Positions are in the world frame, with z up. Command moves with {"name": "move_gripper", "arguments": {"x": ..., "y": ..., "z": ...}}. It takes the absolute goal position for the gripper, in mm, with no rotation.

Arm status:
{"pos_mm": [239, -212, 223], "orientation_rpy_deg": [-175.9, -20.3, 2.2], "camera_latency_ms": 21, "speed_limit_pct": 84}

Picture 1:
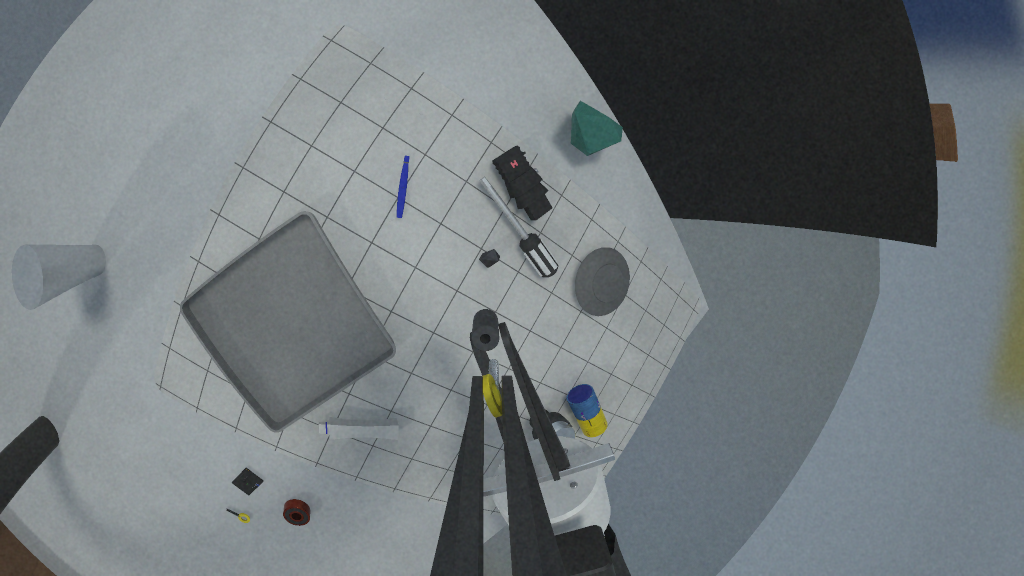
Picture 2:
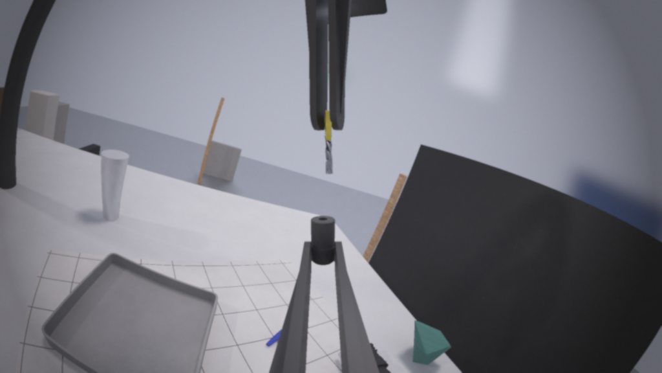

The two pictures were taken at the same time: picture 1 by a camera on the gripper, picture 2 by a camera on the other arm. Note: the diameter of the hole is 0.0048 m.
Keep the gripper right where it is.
{"name": "move_gripper", "arguments": {"x": 239, "y": -212, "z": 223}}
